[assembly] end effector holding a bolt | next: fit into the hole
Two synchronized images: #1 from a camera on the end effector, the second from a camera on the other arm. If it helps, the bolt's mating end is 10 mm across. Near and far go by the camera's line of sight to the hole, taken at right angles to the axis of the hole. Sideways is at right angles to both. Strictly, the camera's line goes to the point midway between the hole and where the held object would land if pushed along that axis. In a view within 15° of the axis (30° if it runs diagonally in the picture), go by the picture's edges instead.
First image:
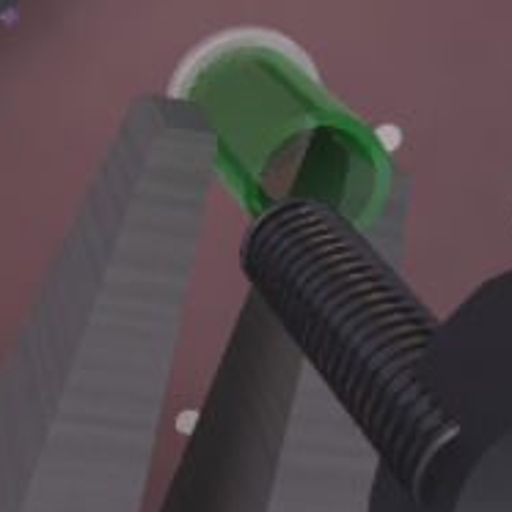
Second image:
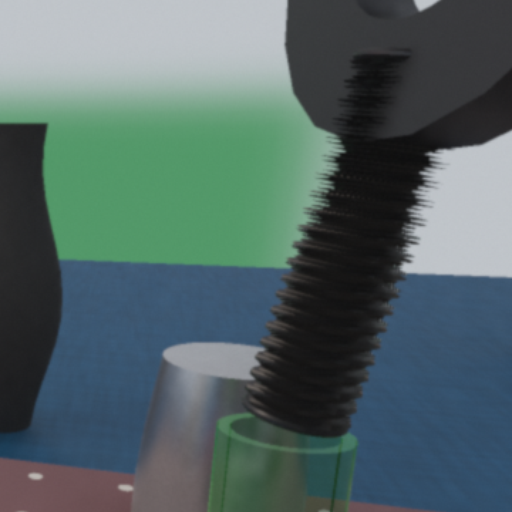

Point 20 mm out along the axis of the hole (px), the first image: (396, 267)
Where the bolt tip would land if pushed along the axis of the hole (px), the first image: (281, 229)
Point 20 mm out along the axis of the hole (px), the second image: (308, 240)
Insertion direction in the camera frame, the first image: [-0.08, -0.36, 0.93]
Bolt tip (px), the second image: (292, 417)
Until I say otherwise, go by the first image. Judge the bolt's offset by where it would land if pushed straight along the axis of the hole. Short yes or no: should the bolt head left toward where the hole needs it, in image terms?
No
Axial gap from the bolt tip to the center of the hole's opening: 3 mm
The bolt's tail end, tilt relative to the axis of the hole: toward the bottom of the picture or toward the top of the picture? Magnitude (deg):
Down, 8 deg
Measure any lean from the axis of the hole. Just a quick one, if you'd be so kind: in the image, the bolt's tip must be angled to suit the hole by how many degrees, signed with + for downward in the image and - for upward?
+8°
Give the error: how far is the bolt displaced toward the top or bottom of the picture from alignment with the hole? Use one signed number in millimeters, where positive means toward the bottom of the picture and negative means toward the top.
+4 mm
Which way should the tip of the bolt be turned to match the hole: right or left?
Right
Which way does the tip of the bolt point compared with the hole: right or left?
Left
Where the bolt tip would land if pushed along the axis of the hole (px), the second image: (288, 447)
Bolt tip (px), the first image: (291, 242)
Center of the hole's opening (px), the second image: (284, 431)
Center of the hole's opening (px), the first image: (317, 182)
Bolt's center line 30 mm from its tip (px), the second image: (404, 97)
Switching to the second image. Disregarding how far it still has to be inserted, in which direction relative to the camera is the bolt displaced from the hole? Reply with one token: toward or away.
toward
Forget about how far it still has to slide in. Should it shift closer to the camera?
No
